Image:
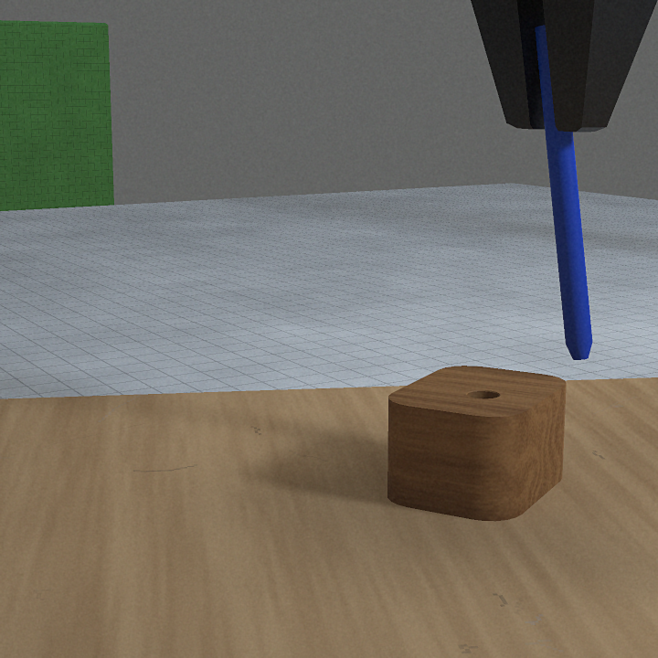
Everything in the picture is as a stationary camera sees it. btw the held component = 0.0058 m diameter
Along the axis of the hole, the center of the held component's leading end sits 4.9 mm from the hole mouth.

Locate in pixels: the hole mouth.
(483, 394)

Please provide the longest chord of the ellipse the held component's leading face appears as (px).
15

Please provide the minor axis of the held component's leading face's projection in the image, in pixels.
2

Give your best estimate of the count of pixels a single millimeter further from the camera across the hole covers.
1.2

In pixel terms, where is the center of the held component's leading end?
(580, 358)

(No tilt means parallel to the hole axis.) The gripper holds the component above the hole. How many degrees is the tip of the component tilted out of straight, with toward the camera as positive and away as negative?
+5°

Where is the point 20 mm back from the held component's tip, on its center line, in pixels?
(571, 266)

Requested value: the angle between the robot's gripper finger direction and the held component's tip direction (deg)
9

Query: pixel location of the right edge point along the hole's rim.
(499, 395)

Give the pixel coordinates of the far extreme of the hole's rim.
(483, 390)

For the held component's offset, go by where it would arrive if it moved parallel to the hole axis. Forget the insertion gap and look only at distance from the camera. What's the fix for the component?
Move it toward the camera.

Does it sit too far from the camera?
Yes.

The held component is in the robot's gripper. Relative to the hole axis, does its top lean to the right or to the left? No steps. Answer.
Left

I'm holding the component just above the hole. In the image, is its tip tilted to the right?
Yes

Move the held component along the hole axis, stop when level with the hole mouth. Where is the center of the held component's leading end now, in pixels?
(579, 380)

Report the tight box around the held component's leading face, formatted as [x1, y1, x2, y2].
[572, 357, 588, 360]

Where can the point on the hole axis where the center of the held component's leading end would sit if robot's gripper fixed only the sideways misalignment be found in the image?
(483, 371)
